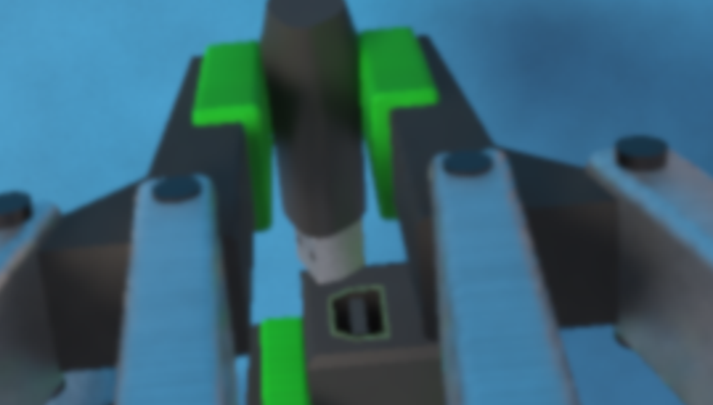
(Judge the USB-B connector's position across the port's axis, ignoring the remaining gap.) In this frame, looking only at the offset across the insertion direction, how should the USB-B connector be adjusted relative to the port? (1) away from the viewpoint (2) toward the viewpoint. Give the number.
1

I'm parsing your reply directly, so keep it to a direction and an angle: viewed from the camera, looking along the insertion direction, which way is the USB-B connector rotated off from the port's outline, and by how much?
counterclockwise 30°

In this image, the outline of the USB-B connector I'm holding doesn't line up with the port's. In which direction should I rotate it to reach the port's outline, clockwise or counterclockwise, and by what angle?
Clockwise, 30°.

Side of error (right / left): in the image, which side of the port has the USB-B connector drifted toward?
Left

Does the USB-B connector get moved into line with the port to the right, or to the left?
right
